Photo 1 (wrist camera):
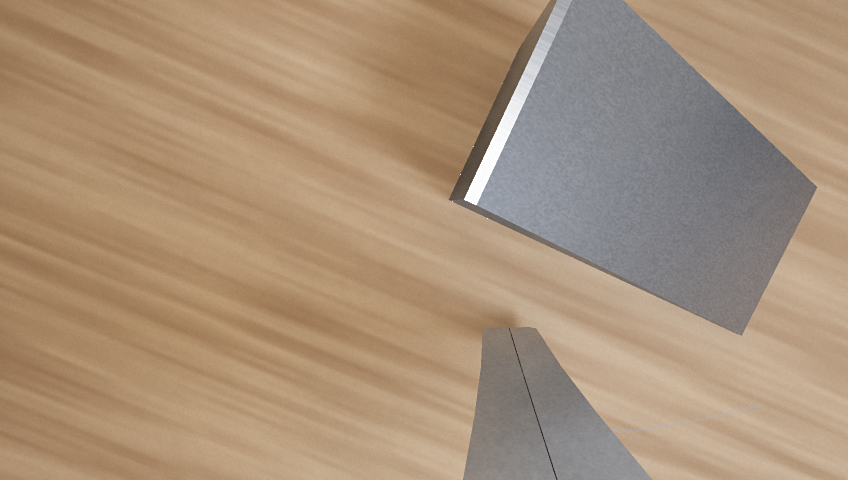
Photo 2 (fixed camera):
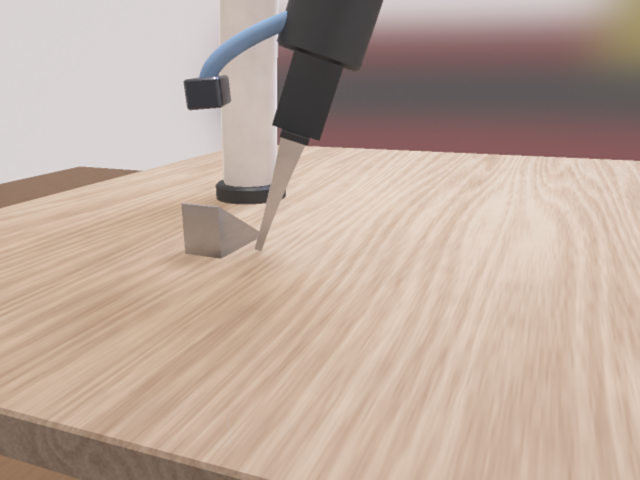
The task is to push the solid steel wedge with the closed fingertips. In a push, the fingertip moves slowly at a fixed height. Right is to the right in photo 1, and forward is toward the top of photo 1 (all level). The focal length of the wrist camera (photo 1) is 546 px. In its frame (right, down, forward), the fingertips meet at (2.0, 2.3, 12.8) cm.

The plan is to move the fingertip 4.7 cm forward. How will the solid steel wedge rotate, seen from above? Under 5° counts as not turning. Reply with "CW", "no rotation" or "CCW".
CW

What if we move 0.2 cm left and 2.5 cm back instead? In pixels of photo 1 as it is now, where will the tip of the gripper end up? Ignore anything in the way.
(498, 439)
